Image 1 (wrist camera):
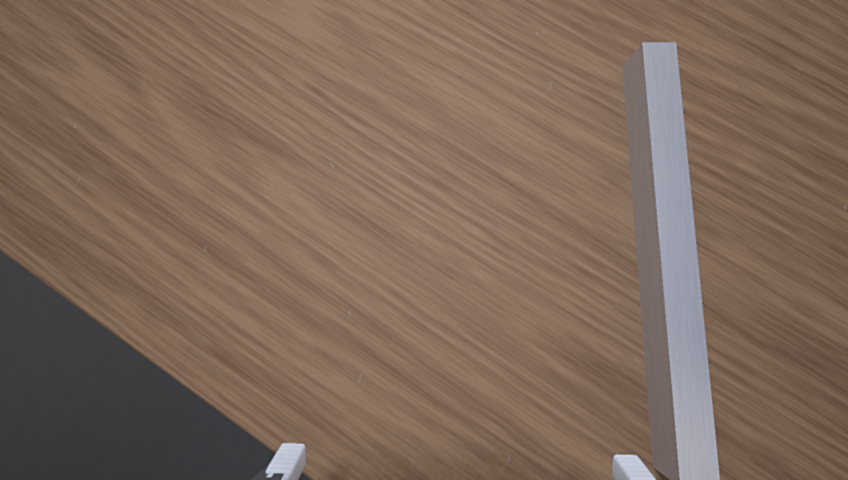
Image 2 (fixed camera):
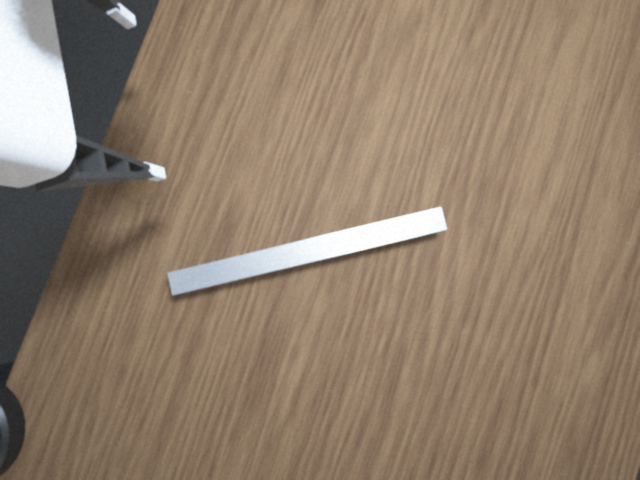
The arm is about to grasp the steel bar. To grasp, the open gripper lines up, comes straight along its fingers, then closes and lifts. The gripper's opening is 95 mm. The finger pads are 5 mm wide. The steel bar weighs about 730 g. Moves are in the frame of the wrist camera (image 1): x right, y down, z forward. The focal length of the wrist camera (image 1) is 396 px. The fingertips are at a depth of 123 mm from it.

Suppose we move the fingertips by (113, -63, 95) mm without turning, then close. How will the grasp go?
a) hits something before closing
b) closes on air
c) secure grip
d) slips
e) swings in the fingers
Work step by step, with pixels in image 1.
Open fingertips: (561, 246) and (736, 251)
Their height above the table: 5 mm
Way in: clear.
The fingers overlap it by 19 mm from their tips.
Width at the pads: 18 mm
Once gripped, the pads press on it head-on.
Weight: about 730 g
Center of mass: (664, 248)
The pads can hold that.
Answer: c
